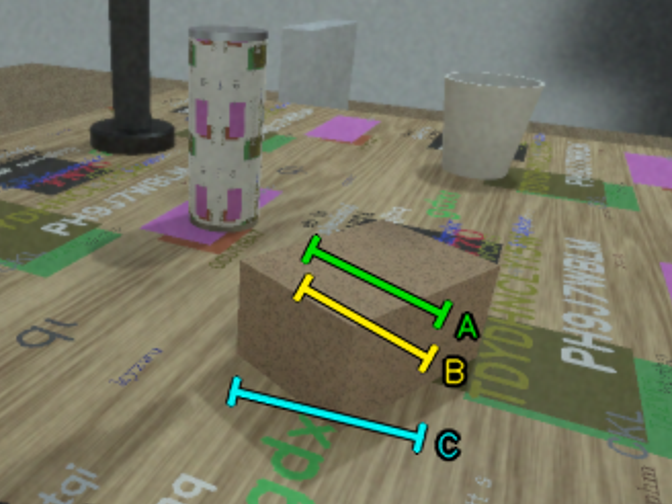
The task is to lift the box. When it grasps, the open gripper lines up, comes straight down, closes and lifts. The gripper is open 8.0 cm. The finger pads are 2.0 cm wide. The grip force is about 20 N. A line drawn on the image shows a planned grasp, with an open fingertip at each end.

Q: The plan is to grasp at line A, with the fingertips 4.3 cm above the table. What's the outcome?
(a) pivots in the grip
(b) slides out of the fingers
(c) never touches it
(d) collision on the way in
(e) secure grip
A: e
